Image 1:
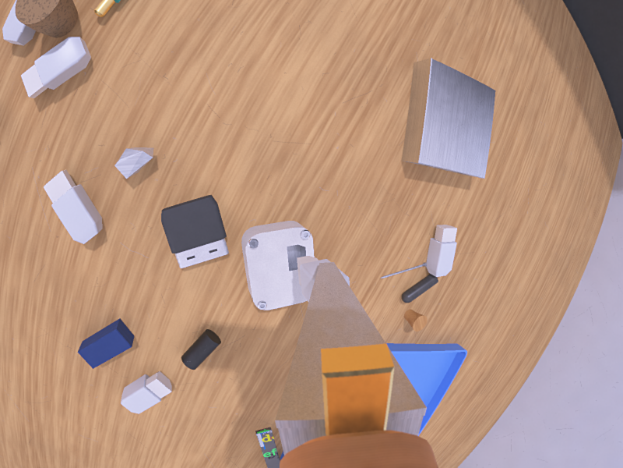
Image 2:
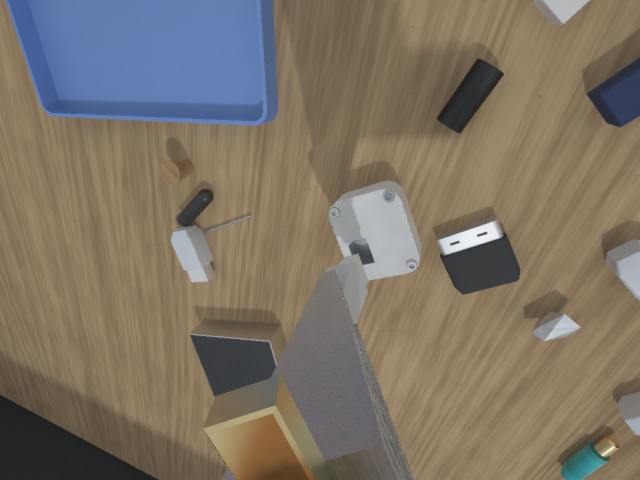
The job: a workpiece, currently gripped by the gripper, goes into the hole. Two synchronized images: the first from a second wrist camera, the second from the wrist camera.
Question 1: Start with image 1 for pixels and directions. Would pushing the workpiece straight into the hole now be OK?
Yes. It's lined up and straight, so guide it straight in.

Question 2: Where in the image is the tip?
[307, 268]

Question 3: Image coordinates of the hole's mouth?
[297, 257]

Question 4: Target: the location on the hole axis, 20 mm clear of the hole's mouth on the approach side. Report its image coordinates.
[307, 268]

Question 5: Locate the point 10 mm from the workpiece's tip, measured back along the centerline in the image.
[313, 275]

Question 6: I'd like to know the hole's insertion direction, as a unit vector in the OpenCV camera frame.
[-0.35, -0.27, 0.90]

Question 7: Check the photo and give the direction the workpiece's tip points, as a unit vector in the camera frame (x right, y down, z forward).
[-0.35, -0.26, 0.90]

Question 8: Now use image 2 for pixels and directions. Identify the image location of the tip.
[353, 268]

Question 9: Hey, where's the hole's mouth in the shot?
[360, 252]

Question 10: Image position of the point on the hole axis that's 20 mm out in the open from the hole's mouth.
[353, 267]

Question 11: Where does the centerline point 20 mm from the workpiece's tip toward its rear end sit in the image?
[344, 287]

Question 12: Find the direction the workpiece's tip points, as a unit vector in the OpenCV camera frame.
[0.32, -0.41, 0.85]

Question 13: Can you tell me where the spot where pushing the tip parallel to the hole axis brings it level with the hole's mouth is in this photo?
[361, 252]

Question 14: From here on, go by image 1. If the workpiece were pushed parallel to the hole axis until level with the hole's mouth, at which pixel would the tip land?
[296, 257]

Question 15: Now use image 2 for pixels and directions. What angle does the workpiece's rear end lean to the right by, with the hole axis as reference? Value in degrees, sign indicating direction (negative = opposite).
0
